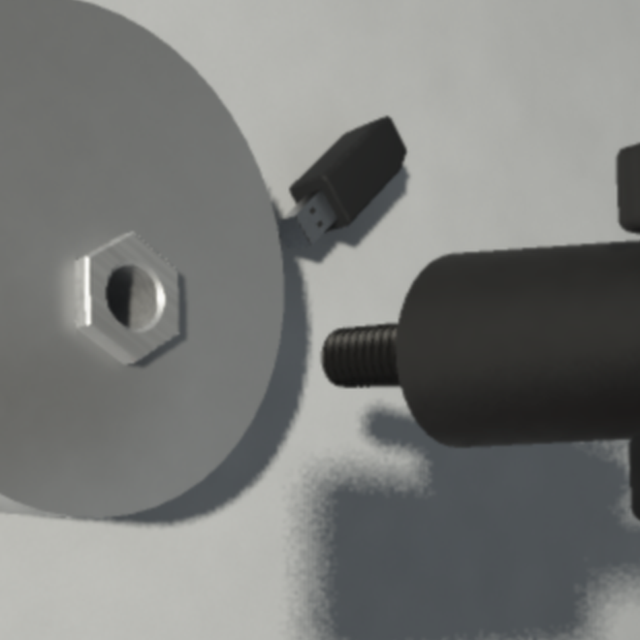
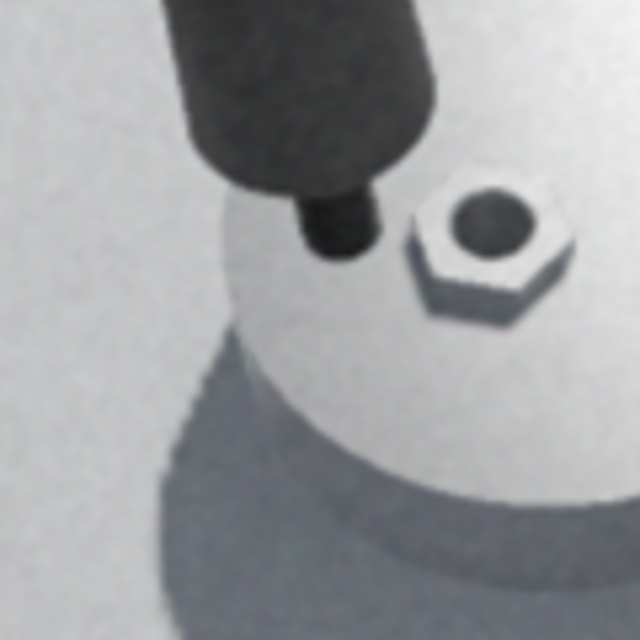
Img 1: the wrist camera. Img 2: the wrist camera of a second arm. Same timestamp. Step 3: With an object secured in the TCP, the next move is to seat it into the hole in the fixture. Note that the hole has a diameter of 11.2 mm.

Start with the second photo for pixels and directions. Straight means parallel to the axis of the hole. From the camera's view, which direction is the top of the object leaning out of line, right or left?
Left
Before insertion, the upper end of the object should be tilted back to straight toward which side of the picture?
Right
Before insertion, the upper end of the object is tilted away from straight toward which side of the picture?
Left
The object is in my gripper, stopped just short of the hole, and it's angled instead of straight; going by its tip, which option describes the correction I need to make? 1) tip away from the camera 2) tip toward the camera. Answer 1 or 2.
1
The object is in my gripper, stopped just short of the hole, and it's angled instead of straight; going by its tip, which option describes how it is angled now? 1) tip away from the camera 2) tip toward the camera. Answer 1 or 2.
2
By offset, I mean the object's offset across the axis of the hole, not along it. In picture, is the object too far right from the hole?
No
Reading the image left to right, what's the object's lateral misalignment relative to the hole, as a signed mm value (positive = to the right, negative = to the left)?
-18.8 mm
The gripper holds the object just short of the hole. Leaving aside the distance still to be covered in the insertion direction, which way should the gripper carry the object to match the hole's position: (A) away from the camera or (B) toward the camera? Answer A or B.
A
